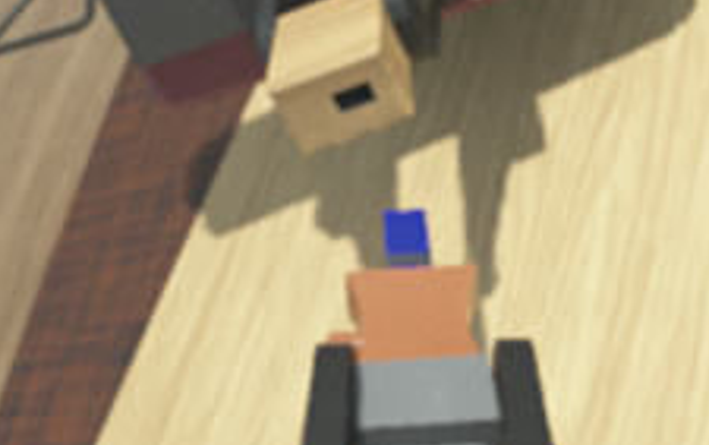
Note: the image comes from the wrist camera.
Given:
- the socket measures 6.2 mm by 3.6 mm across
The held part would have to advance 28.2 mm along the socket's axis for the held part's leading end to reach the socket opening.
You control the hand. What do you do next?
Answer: Roll the held part 20.7 degrees counterclockwise, as seen from its tail end. Move the held part 7.0 mm left and 2.4 mm towards the camera. Then push it straight in.

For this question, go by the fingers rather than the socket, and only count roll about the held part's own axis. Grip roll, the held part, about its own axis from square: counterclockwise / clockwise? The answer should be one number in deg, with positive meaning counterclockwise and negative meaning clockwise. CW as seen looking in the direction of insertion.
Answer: 0.0
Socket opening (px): [354, 97]
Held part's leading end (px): [404, 218]
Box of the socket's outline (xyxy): [331, 81, 377, 113]
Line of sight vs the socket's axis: 29.8 degrees
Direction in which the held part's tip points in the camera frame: [-0.06, -0.38, 0.92]
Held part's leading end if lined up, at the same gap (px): [351, 203]
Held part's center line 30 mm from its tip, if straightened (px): [412, 377]
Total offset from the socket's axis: 7.4 mm
